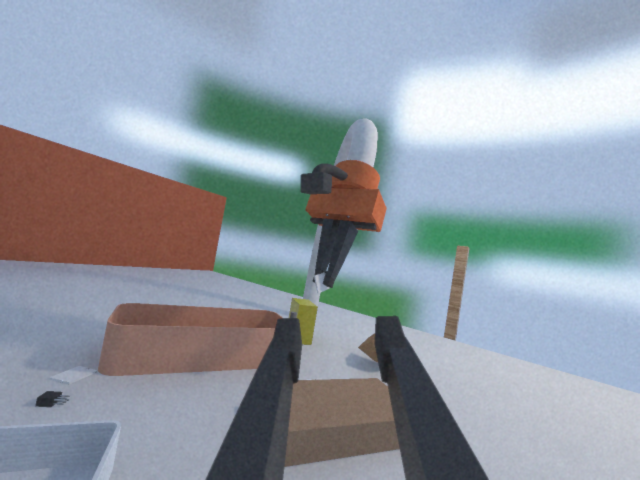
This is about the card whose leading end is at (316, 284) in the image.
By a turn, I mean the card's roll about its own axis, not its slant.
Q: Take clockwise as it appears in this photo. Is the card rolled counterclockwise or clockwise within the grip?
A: Counterclockwise
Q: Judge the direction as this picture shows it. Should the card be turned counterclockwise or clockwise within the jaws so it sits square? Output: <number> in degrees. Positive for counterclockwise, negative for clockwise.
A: -17
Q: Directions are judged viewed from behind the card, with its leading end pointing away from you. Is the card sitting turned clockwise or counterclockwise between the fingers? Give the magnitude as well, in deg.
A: Clockwise, 17 deg
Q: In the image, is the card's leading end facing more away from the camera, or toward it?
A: Toward
